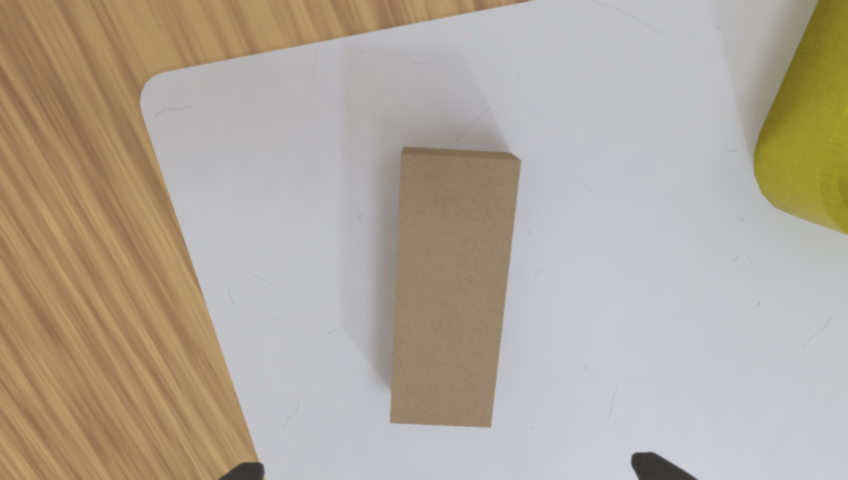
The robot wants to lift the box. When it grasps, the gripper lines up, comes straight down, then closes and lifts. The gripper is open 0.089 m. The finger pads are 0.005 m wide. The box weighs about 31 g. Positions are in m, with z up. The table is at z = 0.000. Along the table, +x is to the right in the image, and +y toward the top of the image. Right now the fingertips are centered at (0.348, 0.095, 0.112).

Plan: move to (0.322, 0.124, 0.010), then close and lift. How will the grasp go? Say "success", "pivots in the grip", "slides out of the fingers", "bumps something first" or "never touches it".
bumps something first

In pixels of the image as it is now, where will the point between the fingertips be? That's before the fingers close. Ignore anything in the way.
(372, 230)

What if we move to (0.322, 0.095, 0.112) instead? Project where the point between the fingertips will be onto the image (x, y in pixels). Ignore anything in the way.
(338, 464)

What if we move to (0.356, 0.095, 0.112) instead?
(479, 464)
